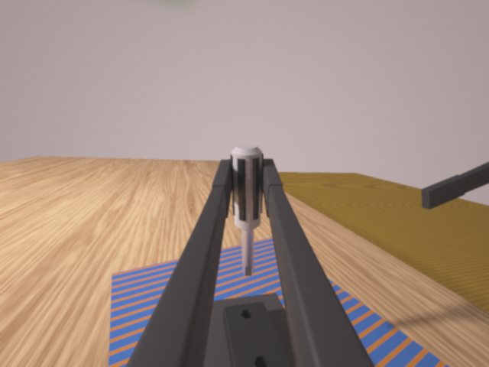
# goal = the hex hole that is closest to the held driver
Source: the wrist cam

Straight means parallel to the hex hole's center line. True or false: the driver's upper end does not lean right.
true
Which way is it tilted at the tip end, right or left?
right
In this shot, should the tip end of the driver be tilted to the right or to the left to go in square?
It should be tilted to the left.
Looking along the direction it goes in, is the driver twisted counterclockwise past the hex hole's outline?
No.
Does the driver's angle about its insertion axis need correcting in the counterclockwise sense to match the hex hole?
Yes.
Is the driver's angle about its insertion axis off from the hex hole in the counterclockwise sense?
No.
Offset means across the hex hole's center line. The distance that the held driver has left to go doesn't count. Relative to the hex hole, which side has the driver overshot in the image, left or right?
Left
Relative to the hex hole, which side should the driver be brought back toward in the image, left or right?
Right
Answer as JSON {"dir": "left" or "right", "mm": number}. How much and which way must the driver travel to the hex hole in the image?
{"dir": "right", "mm": 1.2}
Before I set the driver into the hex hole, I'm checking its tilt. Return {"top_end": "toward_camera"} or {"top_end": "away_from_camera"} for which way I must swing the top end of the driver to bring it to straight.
{"top_end": "away_from_camera"}
